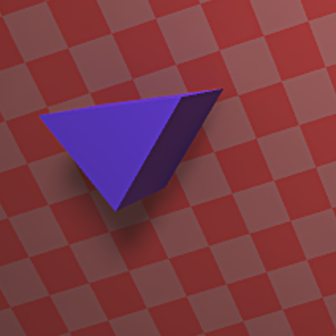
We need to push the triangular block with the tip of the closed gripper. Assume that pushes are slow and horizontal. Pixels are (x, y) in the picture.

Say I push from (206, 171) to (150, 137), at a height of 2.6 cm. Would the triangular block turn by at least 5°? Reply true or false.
true
